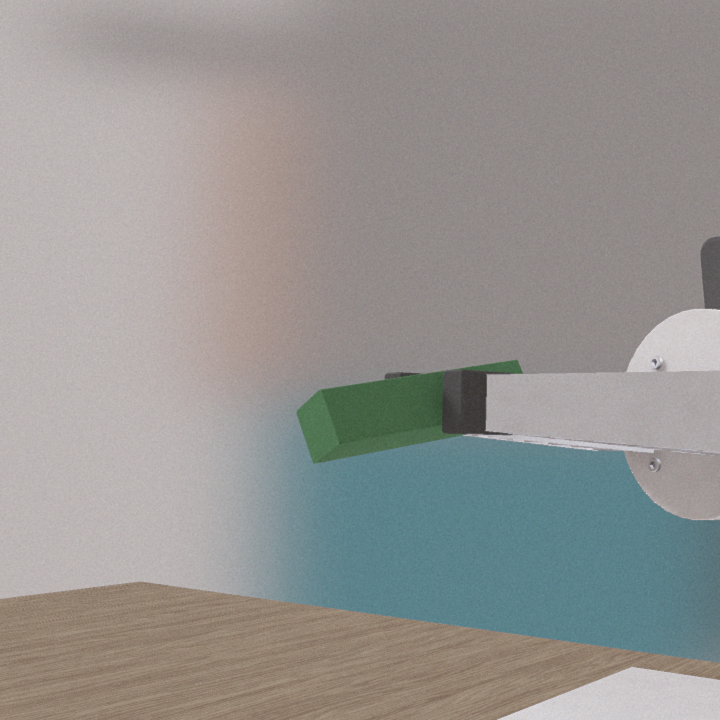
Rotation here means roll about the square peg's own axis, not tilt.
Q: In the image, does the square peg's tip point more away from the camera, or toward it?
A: Toward
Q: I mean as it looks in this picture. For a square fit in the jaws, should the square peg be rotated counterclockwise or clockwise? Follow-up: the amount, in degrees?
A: 23° clockwise
